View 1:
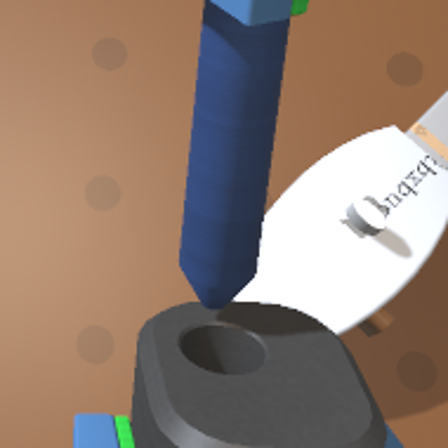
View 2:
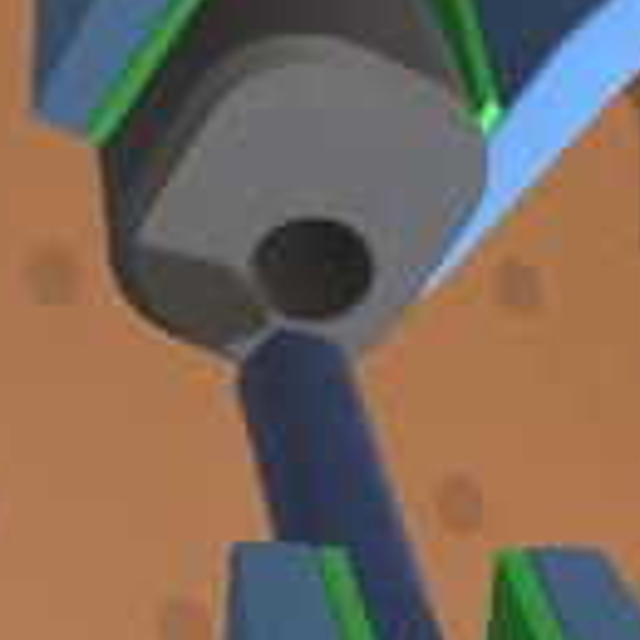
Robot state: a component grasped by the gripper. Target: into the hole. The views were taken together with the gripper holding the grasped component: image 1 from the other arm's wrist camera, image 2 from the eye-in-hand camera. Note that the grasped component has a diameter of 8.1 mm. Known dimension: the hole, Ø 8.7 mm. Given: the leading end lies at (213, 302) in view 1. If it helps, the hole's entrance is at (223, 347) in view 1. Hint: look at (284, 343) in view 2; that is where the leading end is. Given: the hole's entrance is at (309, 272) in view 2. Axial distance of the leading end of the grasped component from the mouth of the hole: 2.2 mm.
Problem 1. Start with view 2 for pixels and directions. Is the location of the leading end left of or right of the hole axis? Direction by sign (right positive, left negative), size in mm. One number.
-2.9
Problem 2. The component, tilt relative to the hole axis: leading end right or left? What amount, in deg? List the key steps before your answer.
Leading end at (284, 343)
20 mm back along its center line: (335, 521)
If it were straight, that would be at (325, 529)
The difference has a component of 11.8 px right
At about 16.1 px/mm, that's 11.8 / 16.1 = 0.7 mm
Its back end leans asin(0.7 / 20) = 2° that way, so its leading end points left
So: Left, 2°
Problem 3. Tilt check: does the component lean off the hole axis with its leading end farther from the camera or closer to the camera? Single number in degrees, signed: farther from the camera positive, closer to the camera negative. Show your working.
If it were straight, the component would be seen about 36° from end-on
It's seen about 34° from end-on
Its back end leans 36 - 34 = 2° closer to the camera, so its leading end points farther from the camera
So: +2
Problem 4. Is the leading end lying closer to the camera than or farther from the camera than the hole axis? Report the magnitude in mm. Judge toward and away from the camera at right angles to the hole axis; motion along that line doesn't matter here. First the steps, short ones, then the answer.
View 2: leading end at (284, 343), hole at (309, 272)
View 1: leading end at (213, 302), hole at (223, 347)
Let g be the gap along the axis, d the offset away from view 2's camera, and s the offset to the right in view 2
s ≈ -2.9 mm
In view 2 it looks 4.4 mm out along the axis: 0.56 g + 0.83 d + 0.01 s = 4.4
In view 1 it looks 4.4 mm out along the axis: 0.82 g + 0.31 d - 0.48 s = 4.4
Solving: g = 2.2 mm, d = 3.8 mm
So: Farther, 3.8 mm
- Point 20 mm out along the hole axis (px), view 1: (244, 176)
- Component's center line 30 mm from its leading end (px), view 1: (242, 45)
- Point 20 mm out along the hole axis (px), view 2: (354, 450)
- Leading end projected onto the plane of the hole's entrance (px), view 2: (280, 324)
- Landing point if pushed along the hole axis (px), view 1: (211, 320)
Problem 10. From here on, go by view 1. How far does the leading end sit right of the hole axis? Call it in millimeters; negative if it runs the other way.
-1.6
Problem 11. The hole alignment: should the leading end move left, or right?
Right
